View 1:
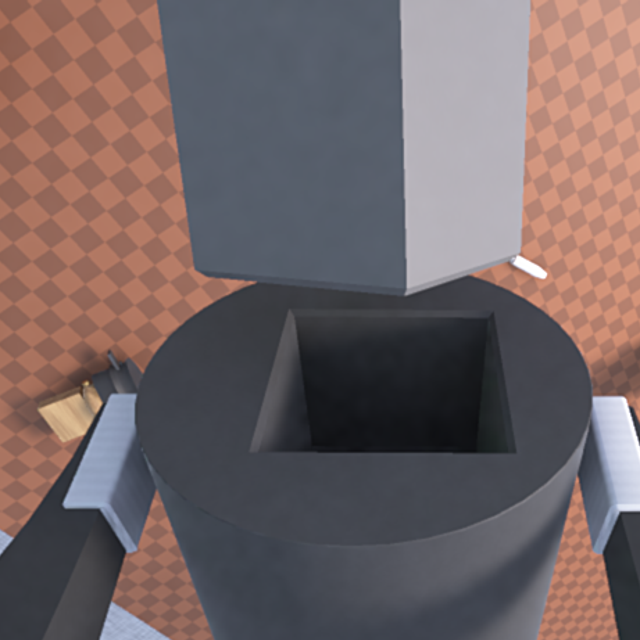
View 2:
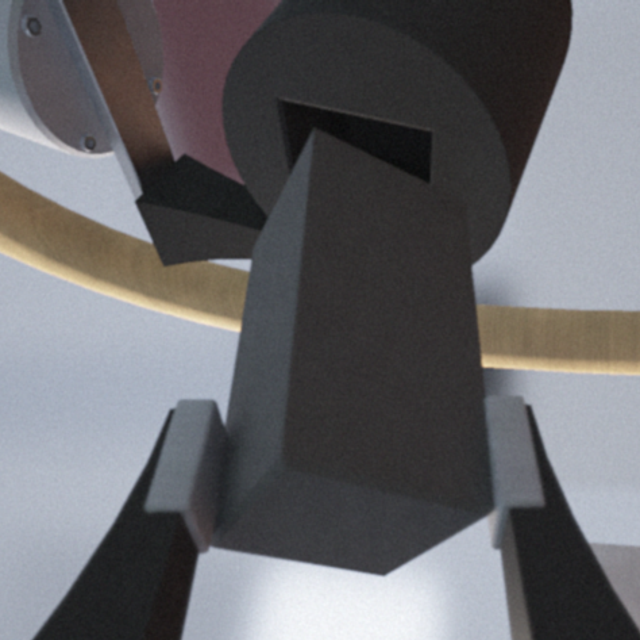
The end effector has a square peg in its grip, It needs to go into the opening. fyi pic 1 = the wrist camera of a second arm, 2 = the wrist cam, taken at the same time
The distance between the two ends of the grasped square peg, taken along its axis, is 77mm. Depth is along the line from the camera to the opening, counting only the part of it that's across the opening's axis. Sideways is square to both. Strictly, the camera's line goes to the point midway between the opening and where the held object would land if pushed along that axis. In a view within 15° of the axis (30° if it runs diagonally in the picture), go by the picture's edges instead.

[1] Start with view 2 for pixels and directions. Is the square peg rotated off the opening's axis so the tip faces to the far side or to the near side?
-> far side

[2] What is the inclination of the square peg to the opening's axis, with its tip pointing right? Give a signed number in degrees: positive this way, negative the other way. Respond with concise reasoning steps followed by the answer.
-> Tip at (355,222)
50 mm back along its center line: (348,399)
If it were straight, that would be at (263,391)
The difference has a component of 76.8 px right
At about 5.18 px/mm, that's 76.8 / 5.18 = 14.8 mm
Its back end leans asin(14.8 / 50) = 17° that way, so its tip points left
Final answer: -17

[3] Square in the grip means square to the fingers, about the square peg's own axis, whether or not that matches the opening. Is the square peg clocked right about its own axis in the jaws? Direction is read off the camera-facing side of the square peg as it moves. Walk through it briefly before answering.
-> Across its tip, its midline runs from (286,192) to (418,249)
Square in the fingers, that would run from (282,223) to (428,221)
So it's rolled about 30° right
Final answer: yes

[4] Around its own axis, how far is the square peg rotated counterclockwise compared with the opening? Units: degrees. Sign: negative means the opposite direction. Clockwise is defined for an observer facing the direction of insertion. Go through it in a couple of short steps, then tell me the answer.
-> Across its tip, its midline runs from (286,192) to (418,249)
Matched to the opening, that would run from (282,223) to (428,221)
So it's rolled about 30° clockwise
Final answer: -30

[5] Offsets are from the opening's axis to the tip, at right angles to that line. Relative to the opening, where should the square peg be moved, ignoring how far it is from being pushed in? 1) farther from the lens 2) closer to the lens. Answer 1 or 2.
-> 1

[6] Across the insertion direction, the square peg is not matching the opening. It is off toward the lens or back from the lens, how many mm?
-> Toward the lens, 5.2 mm.
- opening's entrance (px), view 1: (387,371)
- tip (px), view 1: (367,268)
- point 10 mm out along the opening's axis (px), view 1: (386,321)
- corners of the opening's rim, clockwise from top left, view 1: (293,311), (488,313), (509,448), (257,447)
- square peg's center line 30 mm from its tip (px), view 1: (358,55)
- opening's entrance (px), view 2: (358,184)
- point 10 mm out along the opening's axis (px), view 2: (344,209)
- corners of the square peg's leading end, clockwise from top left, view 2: (317,131), (457,199), (384,292), (260,243)
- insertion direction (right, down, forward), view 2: [0.33, -0.80, 0.50]
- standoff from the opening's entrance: 16.3 mm
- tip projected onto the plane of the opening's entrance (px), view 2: (379,179)
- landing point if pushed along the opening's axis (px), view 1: (371,351)

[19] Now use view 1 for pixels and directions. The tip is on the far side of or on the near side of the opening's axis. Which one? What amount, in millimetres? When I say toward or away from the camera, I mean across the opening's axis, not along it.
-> far side, 5.9 mm
